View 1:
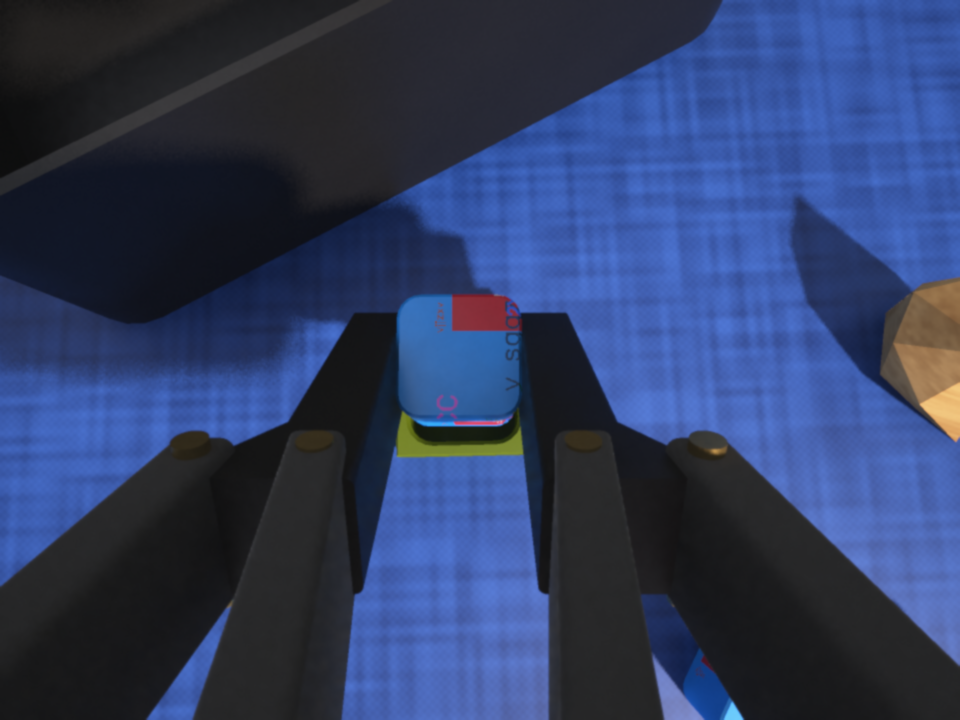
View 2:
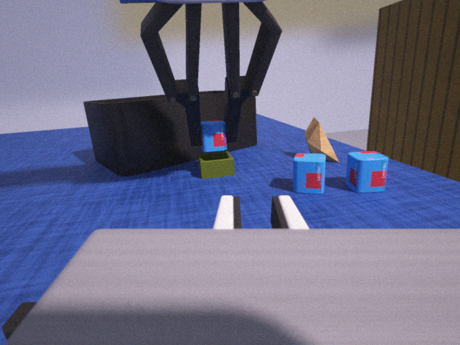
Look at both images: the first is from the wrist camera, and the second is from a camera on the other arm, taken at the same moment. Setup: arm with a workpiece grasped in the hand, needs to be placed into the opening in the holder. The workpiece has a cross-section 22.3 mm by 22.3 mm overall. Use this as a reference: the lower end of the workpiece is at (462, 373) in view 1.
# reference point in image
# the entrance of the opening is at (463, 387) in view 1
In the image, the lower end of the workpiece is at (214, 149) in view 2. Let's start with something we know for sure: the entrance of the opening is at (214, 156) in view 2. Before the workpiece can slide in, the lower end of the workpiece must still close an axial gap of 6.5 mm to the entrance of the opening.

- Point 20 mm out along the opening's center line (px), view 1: (460, 375)
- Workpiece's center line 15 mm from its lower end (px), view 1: (460, 363)
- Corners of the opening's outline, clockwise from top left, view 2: (201, 154), (225, 152), (229, 158), (203, 160)
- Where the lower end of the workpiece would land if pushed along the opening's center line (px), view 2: (214, 155)
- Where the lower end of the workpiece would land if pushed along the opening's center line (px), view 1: (463, 377)
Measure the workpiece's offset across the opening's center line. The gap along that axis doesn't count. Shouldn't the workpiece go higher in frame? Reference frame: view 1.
No
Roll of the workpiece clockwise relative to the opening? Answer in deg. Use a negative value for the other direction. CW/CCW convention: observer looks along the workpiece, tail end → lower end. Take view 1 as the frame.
+1
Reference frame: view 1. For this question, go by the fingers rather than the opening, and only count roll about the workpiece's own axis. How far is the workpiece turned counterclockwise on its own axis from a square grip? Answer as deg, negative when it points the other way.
0
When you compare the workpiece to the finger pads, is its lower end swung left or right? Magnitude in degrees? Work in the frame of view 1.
0°
